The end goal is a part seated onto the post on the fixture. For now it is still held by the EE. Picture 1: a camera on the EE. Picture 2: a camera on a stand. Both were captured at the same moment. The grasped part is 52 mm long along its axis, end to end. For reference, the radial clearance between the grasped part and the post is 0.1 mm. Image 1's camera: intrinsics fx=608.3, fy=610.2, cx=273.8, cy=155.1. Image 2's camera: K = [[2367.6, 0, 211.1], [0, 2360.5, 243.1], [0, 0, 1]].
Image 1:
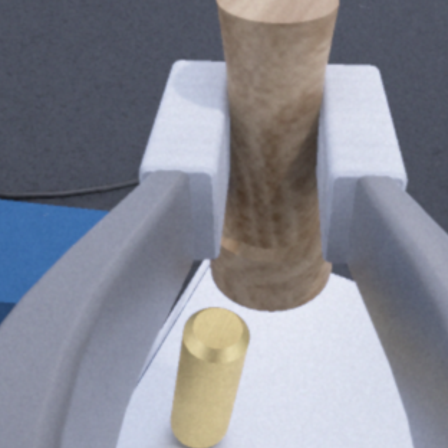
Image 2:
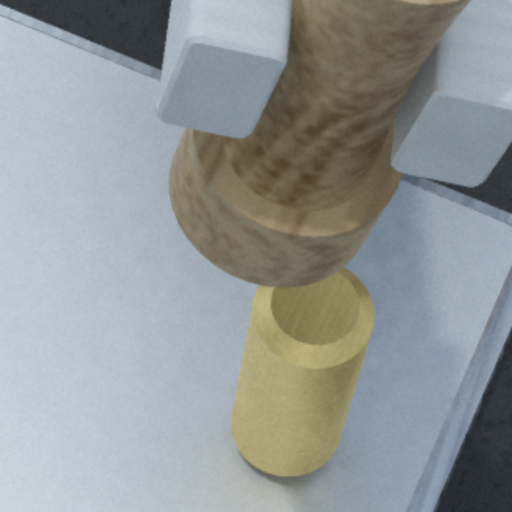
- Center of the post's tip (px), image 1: (218, 327)
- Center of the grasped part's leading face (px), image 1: (270, 265)
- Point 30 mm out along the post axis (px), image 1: (238, 221)
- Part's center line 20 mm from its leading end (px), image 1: (272, 181)
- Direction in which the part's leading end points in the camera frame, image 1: [-0.02, 0.81, 0.59]
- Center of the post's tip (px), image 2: (315, 304)
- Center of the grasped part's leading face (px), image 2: (270, 194)
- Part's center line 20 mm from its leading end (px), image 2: (318, 102)
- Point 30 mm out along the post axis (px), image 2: (345, 177)
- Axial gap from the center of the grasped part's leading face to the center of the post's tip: 22 mm
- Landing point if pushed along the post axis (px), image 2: (253, 285)
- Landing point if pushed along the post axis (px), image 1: (252, 338)
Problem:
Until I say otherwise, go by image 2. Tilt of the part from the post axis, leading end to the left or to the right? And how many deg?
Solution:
Left, 9°
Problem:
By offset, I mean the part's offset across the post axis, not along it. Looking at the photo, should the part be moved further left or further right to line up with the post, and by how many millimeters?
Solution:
Further right, 7 mm
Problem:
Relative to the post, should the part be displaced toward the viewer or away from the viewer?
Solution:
Toward the viewer
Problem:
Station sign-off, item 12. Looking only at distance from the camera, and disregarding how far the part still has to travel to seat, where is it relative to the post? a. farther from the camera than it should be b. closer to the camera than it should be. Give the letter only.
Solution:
a
